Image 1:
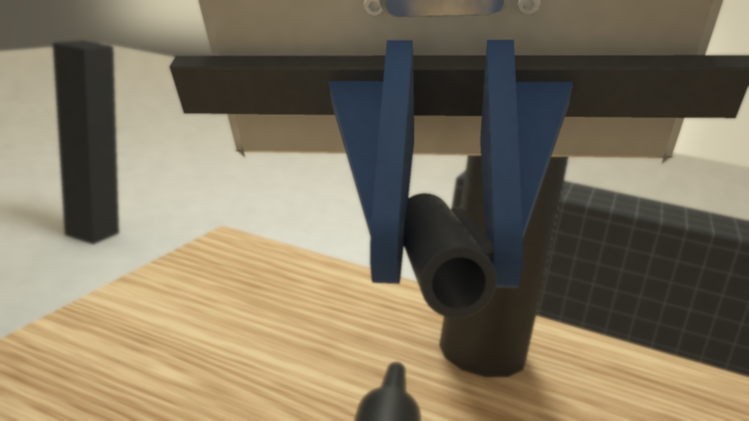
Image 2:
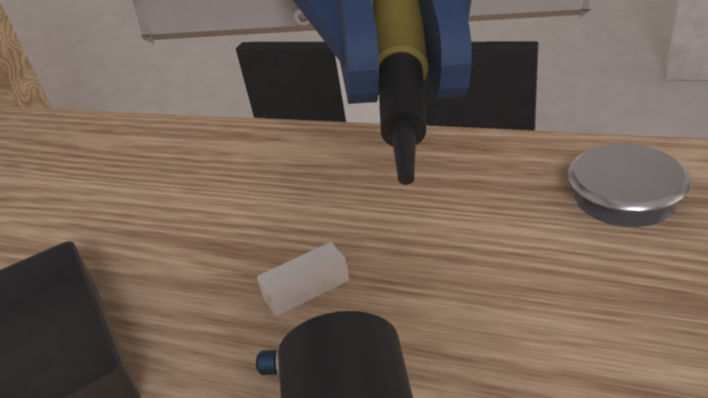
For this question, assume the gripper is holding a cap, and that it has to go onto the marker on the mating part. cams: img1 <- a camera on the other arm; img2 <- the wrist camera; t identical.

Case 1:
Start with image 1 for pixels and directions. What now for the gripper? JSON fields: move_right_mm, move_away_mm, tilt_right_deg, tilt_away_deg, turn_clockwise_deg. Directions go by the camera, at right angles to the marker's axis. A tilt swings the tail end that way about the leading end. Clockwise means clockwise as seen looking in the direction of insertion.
{"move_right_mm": -7.9, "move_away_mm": 2.2, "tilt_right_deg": 10, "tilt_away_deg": 0, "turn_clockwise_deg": 0}
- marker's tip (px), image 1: (396, 370)
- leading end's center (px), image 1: (459, 283)
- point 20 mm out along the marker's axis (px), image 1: (406, 309)
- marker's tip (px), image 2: (406, 178)
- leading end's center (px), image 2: (338, 346)
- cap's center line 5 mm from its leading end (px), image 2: (345, 390)
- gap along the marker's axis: 27.5 mm
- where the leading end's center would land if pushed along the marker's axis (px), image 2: (347, 167)
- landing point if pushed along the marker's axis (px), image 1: (463, 358)

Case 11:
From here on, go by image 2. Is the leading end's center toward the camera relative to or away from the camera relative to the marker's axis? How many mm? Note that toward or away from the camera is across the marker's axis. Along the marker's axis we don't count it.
2.0 mm toward
